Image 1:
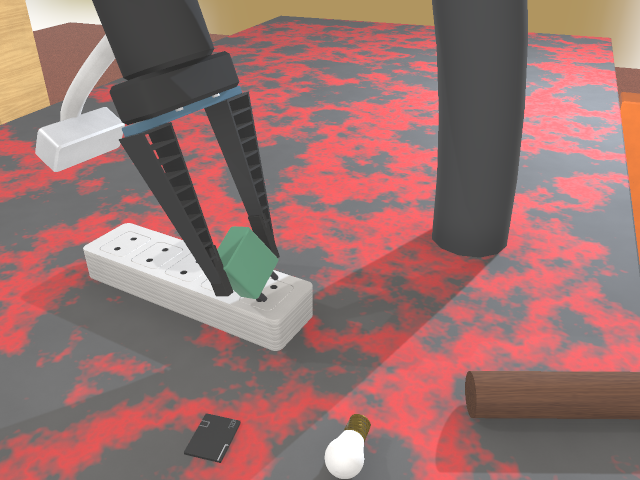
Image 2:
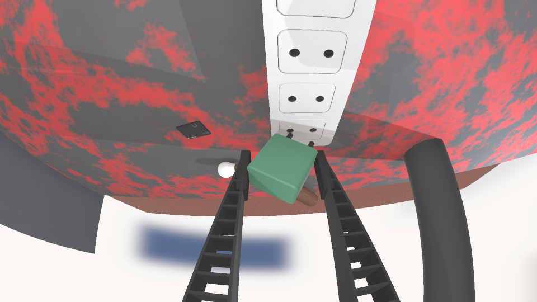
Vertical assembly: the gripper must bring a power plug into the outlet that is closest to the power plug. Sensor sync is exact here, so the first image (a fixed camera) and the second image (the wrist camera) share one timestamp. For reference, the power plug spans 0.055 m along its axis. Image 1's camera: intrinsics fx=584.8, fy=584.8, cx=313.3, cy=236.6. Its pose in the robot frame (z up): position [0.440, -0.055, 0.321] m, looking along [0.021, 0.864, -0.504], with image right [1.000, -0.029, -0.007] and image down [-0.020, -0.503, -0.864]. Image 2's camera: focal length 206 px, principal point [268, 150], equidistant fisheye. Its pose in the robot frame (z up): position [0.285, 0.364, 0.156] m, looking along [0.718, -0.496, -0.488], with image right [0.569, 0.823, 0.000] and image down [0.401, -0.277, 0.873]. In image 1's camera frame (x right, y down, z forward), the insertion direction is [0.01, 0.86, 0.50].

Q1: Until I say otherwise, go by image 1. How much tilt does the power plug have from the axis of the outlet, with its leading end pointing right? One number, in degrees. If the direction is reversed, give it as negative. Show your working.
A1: Leading end at [270, 289]
50 mm back along its center line: [232, 250]
If it were straight, that would be at [267, 231]
The difference has a component of 36.2 px left
At about 1.43 px/mm, that's 36.2 / 1.43 = 25.3 mm
Its back end leans asin(25.3 / 50) = 30° that way, so its leading end points right
Answer: 30
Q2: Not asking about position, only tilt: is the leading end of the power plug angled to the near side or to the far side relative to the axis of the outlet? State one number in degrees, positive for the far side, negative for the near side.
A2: 13
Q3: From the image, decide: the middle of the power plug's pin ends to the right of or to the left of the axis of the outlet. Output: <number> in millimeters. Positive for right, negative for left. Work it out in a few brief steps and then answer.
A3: Leading end at [270, 289], outlet at [267, 293]
Gap along the axis ≈ 5.6 mm
Pushed straight in, it lands at [271, 295]
Its miss has a component of 4.1 px right
Scale that way ≈ 1.32 px/mm
Offset = 4.1 / 1.32 = 3.1 mm
Answer: 3.1
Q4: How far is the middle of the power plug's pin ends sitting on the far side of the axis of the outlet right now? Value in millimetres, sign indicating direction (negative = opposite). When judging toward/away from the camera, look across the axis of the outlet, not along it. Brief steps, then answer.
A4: Image 1: leading end at [270, 289], outlet at [267, 293]
Image 2: leading end at [301, 138], outlet at [301, 130]
Let g be the gap along the axis, d the offset away from image 1's camera, and s the offset to the right in image 1
s ≈ 3.1 mm
In image 1 it looks 3.0 mm out along the axis: 0.81 g + 0.58 d = 3.0
In image 2 it looks -0.9 mm across the axis (right is positive): 0.89 d + 0.46 s = -0.9
Solving: g = 5.6 mm, d = -2.6 mm
Answer: -2.6
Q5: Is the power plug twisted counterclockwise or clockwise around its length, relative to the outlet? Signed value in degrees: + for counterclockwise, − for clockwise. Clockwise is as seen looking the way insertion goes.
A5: -3
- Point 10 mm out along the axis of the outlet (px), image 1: [266, 282]
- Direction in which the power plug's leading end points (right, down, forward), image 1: [0.49, 0.60, 0.64]
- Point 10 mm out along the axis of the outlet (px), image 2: [302, 140]
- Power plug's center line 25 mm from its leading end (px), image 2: [289, 157]
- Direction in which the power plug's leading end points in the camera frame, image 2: [0.47, -0.60, 0.65]
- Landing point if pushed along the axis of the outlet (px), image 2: [300, 133]
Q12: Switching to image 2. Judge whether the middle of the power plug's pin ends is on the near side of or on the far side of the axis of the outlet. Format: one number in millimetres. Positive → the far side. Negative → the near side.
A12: 4.0
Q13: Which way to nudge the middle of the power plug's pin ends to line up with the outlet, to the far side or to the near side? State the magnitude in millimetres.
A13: 4.0 mm to the near side
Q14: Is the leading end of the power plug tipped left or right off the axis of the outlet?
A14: Right
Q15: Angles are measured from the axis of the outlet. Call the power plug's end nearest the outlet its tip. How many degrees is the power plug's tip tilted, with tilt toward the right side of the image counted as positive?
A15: 24°
